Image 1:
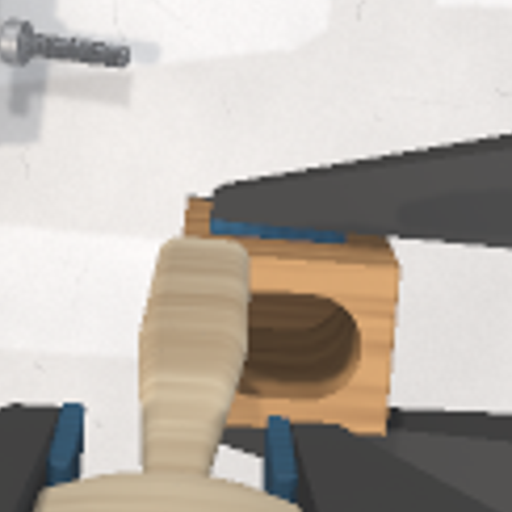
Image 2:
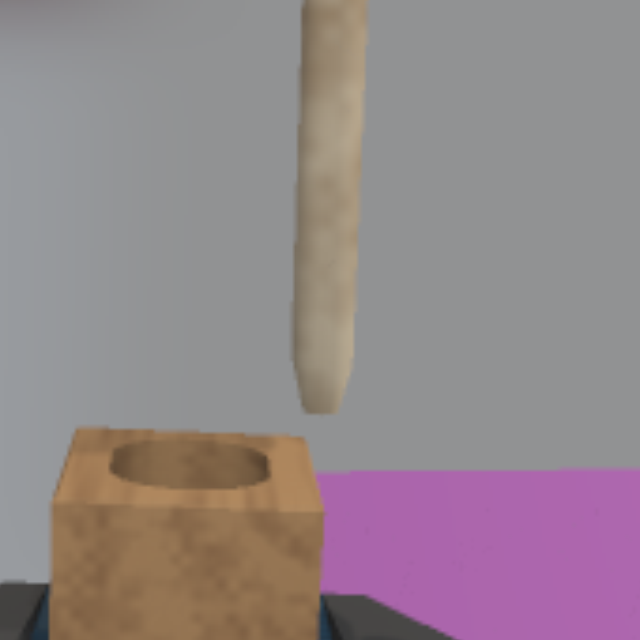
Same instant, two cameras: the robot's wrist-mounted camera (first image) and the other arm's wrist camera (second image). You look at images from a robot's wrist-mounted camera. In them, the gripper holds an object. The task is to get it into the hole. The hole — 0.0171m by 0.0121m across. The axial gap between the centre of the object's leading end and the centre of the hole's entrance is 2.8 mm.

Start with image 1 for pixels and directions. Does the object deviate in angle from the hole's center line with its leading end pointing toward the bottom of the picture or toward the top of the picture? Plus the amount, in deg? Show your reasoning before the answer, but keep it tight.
Leading end at (204, 252)
50 mm back along its center line: (188, 376)
If it were straight, that would be at (197, 365)
The difference has a component of 10.6 px toward the bottom of the picture
At about 11.73 px/mm, that's 10.6 / 11.73 = 0.9 mm
Its tail end leans asin(0.9 / 50) = 1° that way, so its leading end points toward the top of the picture
Answer: 1° up
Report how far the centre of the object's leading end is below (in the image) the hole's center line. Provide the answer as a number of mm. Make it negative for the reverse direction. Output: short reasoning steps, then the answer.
Leading end at (204, 252), hole at (284, 346)
Gap along the axis ≈ 2.8 mm
Pushed straight in, it lands at (205, 247)
Its miss has a component of 99.5 px toward the top of the picture
Scale that way ≈ 8.97 px/mm
Offset = 99.5 / 8.97 = 11.1 mm
Answer: -11.1
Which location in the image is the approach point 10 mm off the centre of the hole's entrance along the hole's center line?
(287, 368)
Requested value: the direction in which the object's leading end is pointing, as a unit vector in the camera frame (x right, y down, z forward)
[-0.04, -0.28, 0.96]
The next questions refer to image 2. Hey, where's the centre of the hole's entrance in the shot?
(190, 463)
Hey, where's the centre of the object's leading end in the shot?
(319, 408)
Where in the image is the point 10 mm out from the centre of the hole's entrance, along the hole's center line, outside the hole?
(194, 332)
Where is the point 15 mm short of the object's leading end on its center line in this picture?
(326, 220)
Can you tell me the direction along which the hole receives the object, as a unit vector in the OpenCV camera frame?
[-0.05, 0.95, 0.30]
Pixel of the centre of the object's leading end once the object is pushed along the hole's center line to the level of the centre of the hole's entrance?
(317, 442)
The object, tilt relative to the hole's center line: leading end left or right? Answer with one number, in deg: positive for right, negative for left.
1
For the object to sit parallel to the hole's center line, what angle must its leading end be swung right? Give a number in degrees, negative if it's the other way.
-1
